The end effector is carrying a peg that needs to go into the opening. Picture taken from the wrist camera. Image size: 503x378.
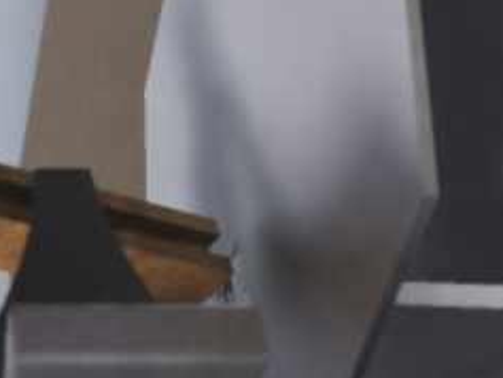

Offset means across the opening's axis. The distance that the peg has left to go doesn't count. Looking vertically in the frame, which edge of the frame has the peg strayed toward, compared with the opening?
The top edge

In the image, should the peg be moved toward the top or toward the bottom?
Bottom

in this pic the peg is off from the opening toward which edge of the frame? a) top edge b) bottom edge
a

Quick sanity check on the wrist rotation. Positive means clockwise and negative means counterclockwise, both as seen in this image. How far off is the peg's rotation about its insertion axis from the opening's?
-9°

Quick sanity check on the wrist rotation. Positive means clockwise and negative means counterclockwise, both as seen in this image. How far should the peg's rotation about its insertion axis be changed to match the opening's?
9°

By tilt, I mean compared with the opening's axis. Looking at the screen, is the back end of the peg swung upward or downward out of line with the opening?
upward

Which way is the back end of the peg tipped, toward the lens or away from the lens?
Toward the lens

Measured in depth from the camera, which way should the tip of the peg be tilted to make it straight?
Toward the camera
